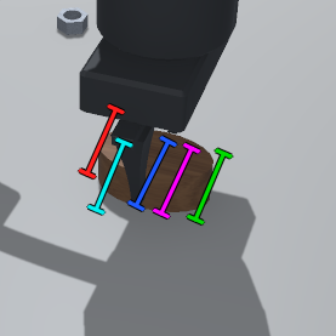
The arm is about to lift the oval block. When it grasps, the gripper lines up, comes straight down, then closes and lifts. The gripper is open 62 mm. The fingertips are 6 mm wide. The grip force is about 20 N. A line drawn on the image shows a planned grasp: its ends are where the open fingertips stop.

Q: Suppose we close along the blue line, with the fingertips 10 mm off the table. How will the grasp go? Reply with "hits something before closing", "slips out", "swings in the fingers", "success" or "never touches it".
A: success
